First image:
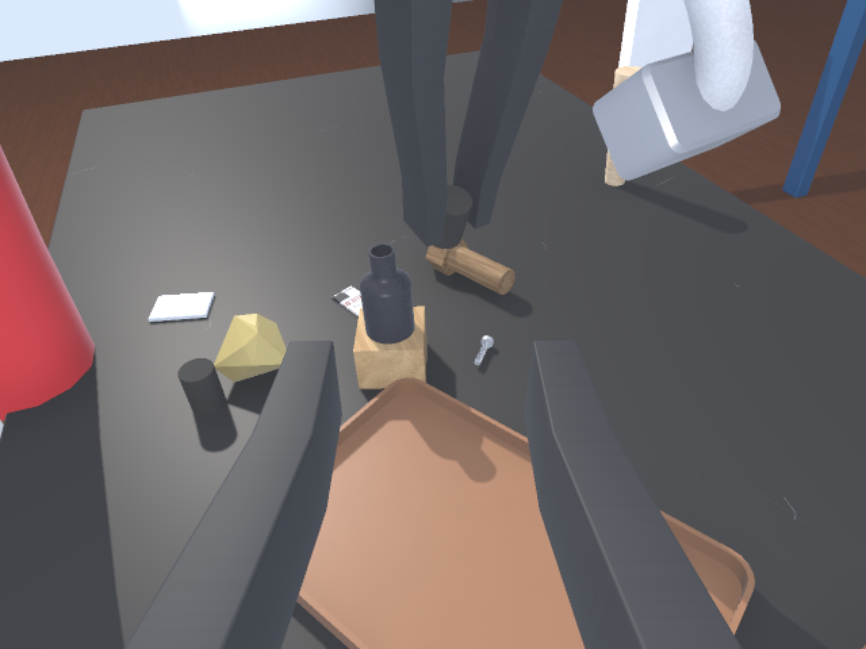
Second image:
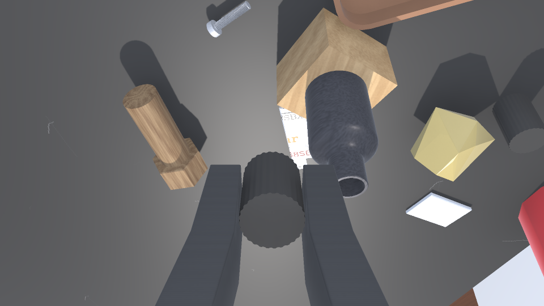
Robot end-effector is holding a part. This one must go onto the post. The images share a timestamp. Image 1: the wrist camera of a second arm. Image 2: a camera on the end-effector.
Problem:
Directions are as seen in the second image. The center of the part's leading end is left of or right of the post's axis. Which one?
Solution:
left

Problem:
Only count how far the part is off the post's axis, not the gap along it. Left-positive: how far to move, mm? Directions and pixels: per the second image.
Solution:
-27.5 mm

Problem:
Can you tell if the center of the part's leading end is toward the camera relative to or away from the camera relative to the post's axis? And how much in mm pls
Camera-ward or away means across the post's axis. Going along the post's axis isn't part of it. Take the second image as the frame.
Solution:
toward, 17.8 mm

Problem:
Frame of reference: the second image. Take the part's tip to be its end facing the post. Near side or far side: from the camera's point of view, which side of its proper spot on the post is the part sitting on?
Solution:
Near side

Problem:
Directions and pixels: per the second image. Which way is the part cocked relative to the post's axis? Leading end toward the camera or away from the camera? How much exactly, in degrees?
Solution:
away, 22°

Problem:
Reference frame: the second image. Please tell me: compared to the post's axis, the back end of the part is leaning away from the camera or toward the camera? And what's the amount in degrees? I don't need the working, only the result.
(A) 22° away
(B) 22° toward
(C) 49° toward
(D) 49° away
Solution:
B

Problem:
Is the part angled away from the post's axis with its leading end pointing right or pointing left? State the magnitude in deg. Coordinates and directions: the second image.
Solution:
left, 3°

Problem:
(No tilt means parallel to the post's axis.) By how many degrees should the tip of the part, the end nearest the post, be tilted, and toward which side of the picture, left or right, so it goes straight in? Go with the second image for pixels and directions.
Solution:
3° to the right
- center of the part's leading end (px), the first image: (443,234)
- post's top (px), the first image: (381,250)
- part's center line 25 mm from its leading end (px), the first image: (452,202)
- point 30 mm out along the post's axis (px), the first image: (376,199)
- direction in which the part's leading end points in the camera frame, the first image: [-0.16, 0.51, 0.84]
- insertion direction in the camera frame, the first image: [0.04, 0.77, 0.63]
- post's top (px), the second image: (349,187)
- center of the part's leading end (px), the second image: (271,176)
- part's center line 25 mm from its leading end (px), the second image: (272,218)
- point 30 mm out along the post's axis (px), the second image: (359,259)
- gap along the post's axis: 6.3 mm
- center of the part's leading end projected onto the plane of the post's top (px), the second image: (271,162)
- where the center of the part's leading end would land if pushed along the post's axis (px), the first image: (443,244)
